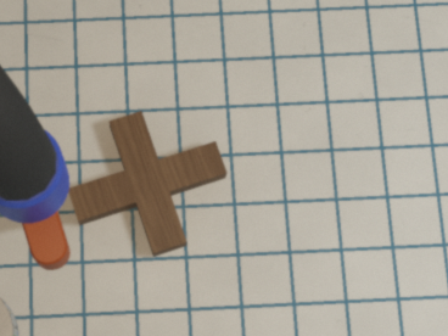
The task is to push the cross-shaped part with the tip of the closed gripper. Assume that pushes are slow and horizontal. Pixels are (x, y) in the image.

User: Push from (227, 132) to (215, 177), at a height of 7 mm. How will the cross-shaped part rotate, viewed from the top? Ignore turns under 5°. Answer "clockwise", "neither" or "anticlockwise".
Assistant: clockwise
